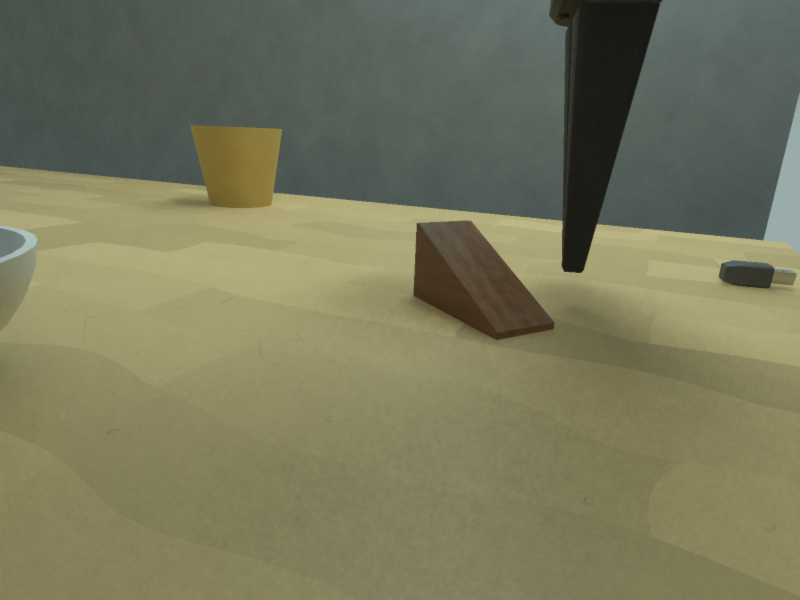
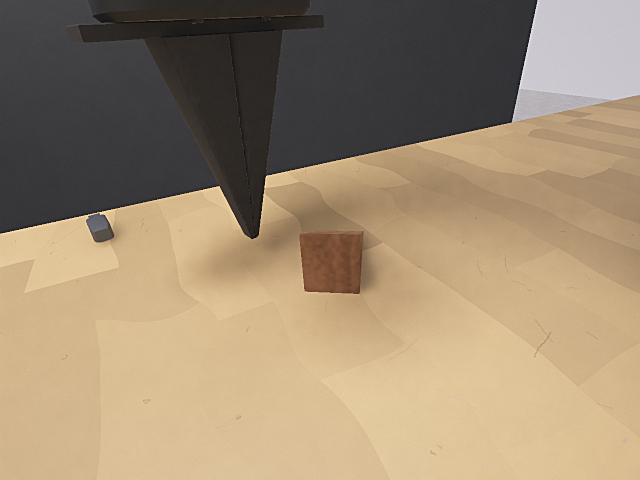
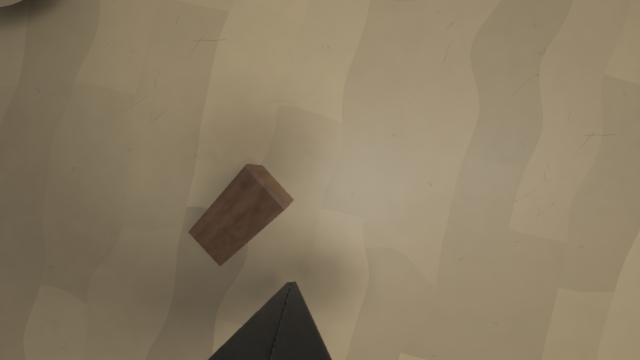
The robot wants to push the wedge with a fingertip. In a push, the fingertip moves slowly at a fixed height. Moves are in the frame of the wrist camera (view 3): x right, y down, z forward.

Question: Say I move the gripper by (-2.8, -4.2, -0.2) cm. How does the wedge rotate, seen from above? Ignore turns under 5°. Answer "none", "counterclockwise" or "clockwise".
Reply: clockwise
